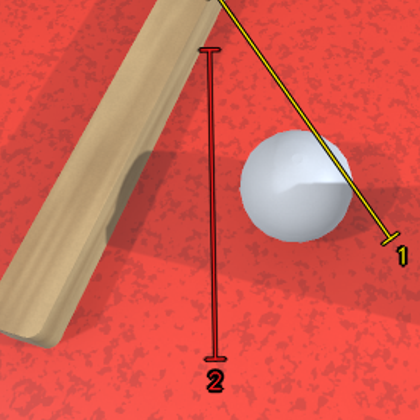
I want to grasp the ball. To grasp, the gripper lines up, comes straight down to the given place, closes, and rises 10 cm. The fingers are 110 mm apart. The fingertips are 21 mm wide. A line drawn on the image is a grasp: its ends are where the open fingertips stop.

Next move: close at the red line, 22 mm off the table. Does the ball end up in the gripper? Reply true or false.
false
